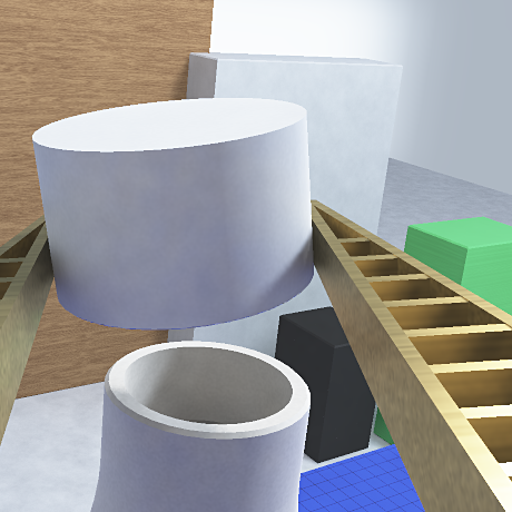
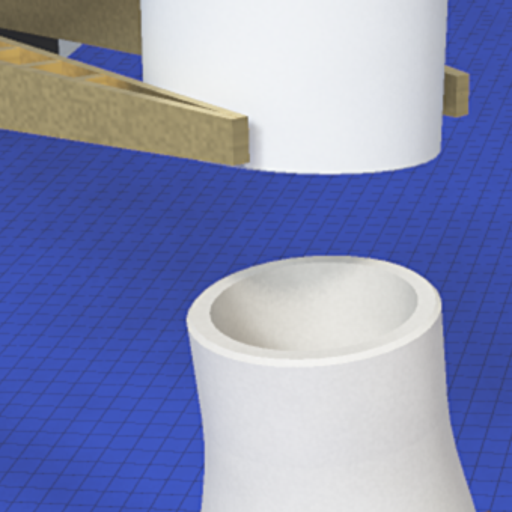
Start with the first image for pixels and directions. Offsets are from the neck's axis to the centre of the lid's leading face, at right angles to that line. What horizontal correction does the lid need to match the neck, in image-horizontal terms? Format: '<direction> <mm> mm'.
right 6 mm

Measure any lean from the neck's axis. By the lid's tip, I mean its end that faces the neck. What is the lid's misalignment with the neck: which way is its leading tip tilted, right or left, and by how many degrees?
Right, 9.8 degrees

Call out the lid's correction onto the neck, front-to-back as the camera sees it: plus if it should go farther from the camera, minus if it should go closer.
+8 mm
